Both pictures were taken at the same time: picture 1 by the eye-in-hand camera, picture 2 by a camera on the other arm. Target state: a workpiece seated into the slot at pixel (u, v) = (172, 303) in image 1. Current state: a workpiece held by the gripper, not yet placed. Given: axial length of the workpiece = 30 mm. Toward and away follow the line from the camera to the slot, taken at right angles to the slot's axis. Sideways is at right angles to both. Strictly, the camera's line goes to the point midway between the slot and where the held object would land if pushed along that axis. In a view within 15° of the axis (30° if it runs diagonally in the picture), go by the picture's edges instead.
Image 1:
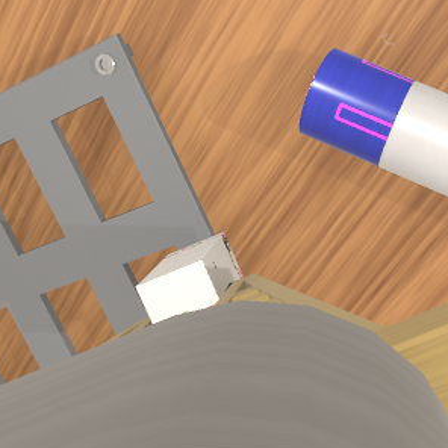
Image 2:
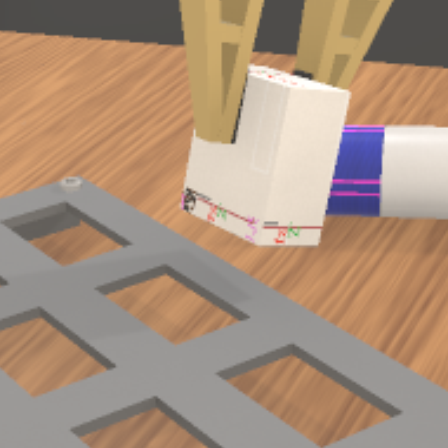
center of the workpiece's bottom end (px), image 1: (218, 292)
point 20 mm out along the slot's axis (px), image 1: (135, 338)
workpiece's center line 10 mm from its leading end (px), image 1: (211, 304)
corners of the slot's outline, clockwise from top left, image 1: (122, 264), (174, 245), (222, 342), (169, 358)
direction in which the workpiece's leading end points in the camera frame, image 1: [0.00, -0.15, 0.99]
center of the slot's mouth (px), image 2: (170, 302)
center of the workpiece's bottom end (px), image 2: (247, 227)
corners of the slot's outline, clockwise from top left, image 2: (93, 288), (165, 263), (251, 317), (175, 345)
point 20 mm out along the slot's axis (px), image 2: (165, 208)
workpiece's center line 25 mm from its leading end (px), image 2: (271, 101)
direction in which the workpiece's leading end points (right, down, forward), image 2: [-0.15, 0.93, 0.32]
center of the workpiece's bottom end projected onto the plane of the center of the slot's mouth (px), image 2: (247, 270)
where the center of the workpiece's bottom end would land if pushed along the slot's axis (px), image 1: (232, 276)

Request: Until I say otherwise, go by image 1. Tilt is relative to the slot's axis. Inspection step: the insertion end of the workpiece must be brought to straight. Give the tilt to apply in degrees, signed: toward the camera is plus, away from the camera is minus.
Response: 16°

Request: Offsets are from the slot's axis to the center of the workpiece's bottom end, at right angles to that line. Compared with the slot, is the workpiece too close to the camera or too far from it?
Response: Too close

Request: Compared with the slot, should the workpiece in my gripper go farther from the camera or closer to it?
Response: It should go farther from the camera.

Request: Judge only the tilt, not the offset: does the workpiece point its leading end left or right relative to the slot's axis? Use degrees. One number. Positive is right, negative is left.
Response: -4

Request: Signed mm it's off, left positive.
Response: -6.3 mm

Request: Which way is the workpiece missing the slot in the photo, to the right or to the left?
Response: It's missing it to the right.
